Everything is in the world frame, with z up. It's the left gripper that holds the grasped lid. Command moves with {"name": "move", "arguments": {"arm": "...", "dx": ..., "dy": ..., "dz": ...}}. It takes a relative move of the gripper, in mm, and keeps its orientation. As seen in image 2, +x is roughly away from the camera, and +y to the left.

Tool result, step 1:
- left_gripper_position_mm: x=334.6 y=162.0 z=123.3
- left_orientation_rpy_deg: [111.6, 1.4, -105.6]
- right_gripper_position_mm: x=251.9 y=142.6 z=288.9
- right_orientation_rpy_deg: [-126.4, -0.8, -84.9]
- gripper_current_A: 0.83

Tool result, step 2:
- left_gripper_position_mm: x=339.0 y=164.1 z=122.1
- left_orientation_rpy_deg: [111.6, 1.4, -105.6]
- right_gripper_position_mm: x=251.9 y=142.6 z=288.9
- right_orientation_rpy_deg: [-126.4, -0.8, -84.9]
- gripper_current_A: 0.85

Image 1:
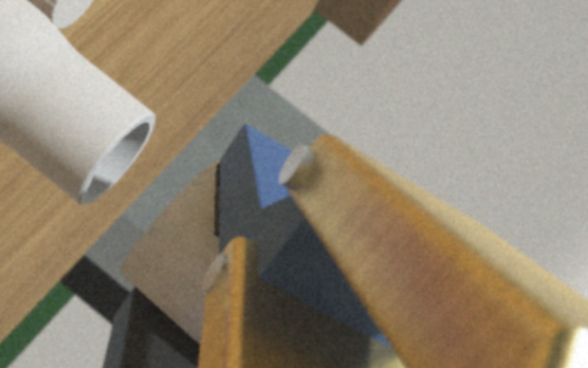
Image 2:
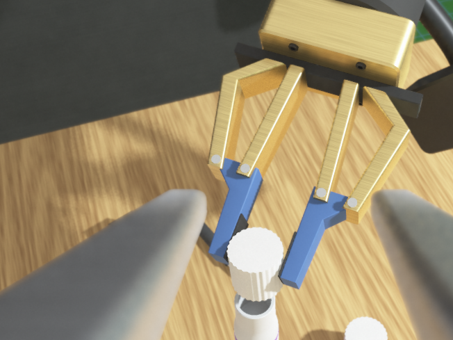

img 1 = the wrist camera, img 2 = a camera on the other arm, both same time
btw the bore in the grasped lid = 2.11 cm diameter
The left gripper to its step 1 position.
{"name": "move", "arguments": {"arm": "left", "dx": -4.4, "dy": -2.1, "dz": 1.2}}
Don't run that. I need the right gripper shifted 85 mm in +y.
{"name": "move", "arguments": {"arm": "right", "dx": 0.0, "dy": 85.0, "dz": 0.0}}
